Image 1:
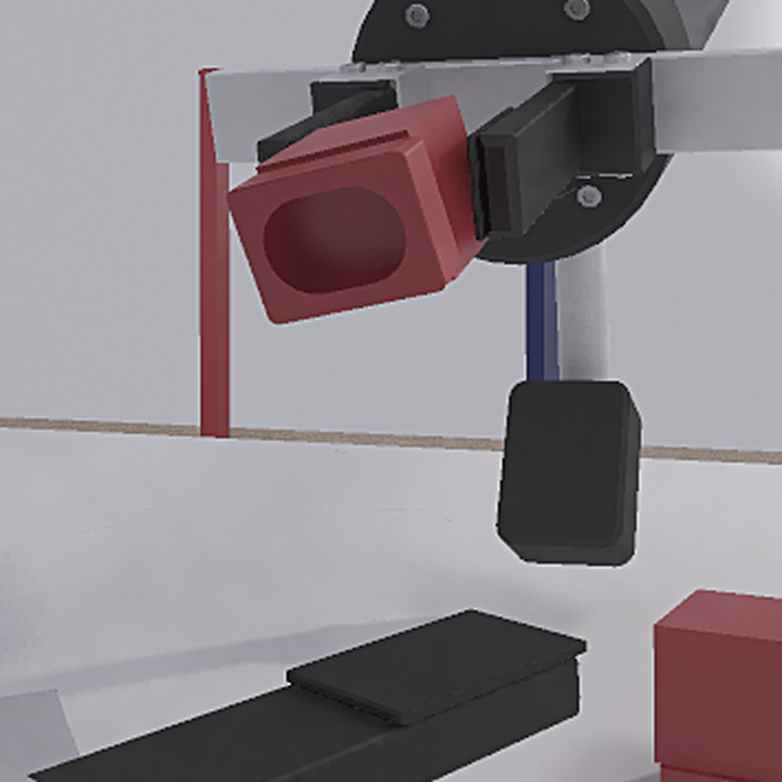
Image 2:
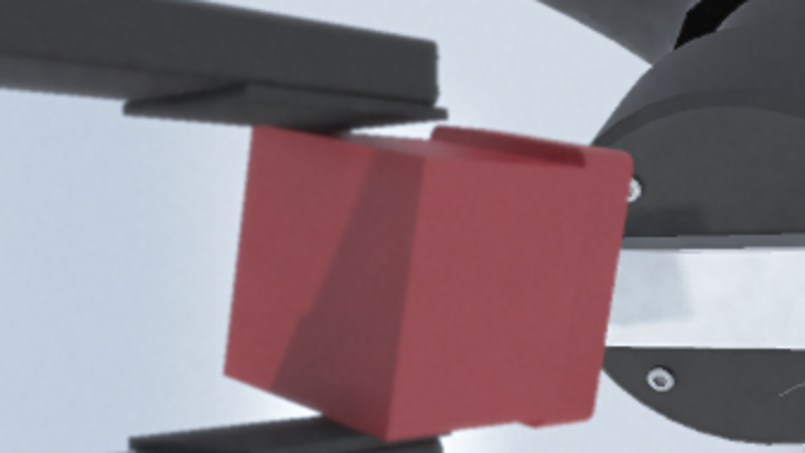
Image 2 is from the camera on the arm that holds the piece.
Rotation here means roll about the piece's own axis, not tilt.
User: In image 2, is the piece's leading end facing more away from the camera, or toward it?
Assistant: Away

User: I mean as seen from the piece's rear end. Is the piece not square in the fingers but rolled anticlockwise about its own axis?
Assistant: No

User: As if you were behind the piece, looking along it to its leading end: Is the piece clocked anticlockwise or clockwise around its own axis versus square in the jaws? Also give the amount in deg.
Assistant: 11.8° clockwise
